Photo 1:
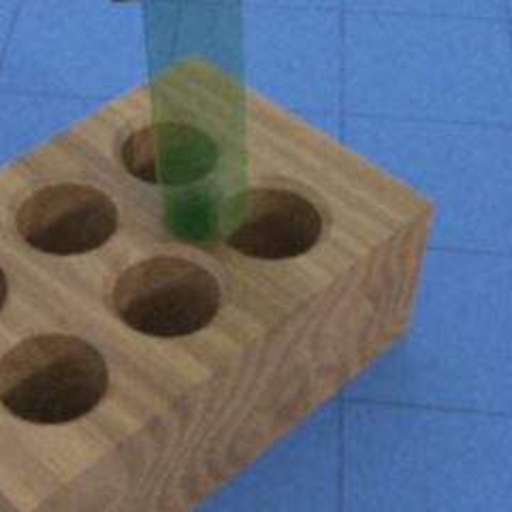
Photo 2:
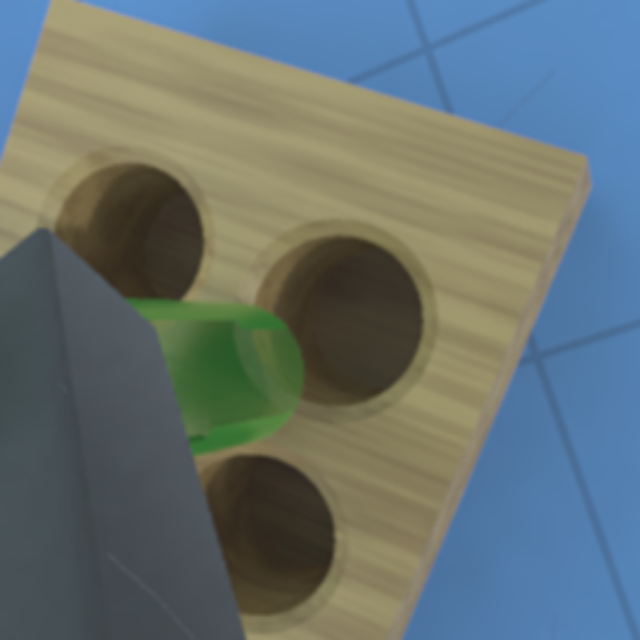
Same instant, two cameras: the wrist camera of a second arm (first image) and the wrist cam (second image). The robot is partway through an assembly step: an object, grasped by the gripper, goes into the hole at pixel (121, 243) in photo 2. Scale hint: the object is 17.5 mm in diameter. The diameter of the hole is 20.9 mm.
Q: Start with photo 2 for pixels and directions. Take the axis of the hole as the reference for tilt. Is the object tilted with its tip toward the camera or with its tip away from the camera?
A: It's tilted 5° with its tip toward the camera.

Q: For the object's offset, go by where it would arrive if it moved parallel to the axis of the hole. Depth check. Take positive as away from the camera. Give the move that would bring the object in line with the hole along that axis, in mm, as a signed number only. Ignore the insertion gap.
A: +15.5

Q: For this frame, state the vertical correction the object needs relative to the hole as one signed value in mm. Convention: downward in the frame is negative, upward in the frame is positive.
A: +16.5 mm
